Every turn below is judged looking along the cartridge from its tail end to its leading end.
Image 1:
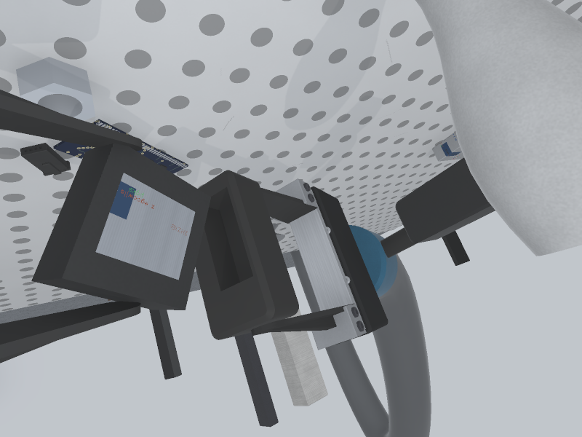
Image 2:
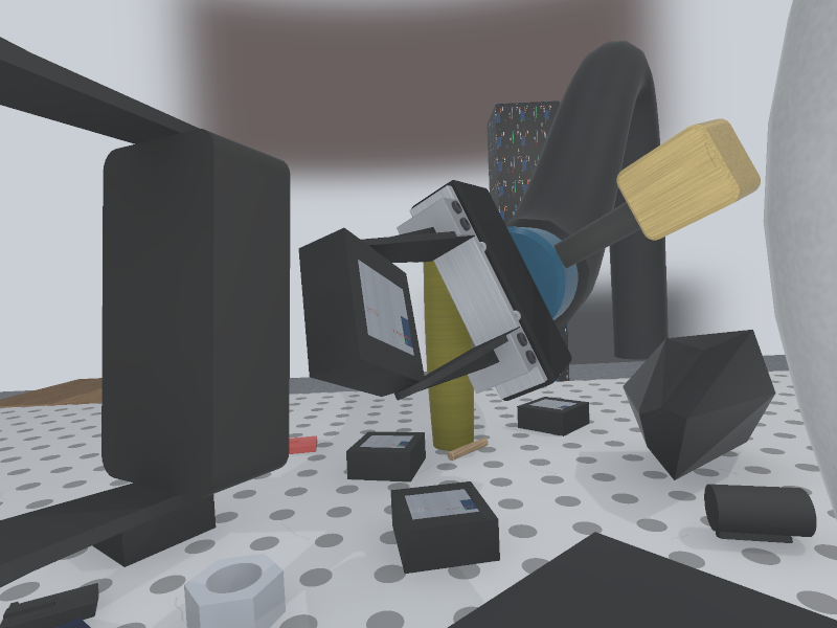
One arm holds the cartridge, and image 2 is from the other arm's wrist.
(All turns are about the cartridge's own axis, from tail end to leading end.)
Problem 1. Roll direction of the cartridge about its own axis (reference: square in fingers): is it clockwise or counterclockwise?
counterclockwise
